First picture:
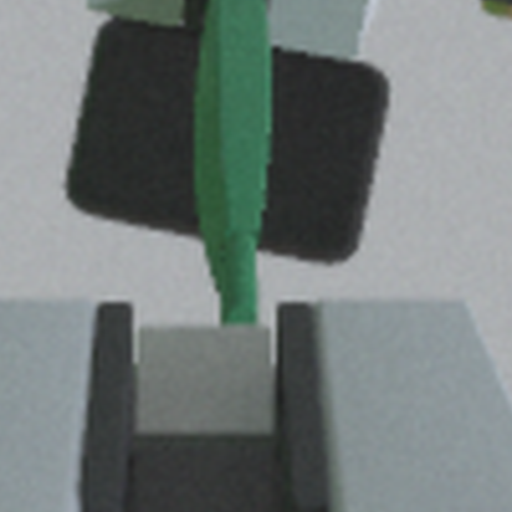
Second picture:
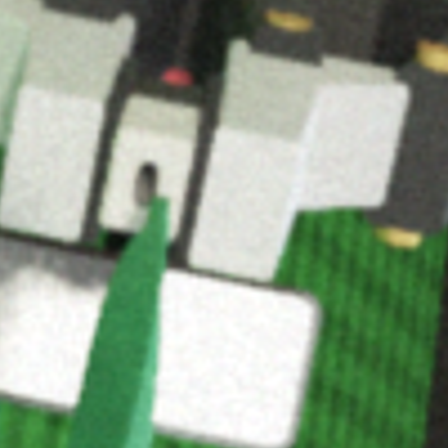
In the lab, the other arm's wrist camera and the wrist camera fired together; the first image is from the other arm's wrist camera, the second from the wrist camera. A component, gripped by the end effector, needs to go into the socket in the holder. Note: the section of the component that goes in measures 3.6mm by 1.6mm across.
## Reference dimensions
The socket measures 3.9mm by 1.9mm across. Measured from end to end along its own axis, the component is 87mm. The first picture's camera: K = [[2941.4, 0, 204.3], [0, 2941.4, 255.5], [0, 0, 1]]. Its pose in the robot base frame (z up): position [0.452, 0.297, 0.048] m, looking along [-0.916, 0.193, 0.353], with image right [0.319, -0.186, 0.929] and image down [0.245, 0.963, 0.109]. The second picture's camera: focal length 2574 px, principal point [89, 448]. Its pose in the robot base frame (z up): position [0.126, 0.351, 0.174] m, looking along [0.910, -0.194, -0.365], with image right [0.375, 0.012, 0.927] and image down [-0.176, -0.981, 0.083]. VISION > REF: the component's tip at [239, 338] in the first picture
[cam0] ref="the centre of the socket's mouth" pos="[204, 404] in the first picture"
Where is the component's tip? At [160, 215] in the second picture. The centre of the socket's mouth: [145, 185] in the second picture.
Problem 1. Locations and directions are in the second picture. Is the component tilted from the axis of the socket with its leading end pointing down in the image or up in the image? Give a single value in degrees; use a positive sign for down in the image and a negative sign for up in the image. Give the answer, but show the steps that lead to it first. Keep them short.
Leading end at [160, 215]
50 mm back along its center line: [120, 395]
If it were straight, that would be at [114, 419]
The difference has a component of 24.2 px up in the image
At about 15.47 px/mm, that's 24.2 / 15.47 = 1.6 mm
Its rear end leans asin(1.6 / 50) = 2° that way, so its leading end points down in the image
=> +2
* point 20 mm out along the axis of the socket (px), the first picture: [204, 260]
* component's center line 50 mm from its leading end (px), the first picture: [231, 85]
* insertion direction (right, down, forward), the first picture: [0.00, 0.34, -0.94]
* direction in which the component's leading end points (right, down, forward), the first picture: [0.00, 0.31, -0.95]
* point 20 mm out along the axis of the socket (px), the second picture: [129, 248]
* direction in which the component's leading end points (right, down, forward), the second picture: [0.08, -0.30, 0.95]
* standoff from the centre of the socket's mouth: 8.2 mm
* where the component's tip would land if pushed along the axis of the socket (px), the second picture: [166, 190]
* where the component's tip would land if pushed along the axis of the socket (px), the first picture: [241, 401]
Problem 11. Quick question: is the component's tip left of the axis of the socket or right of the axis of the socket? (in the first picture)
right
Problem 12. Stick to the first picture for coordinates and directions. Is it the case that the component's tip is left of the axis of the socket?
no
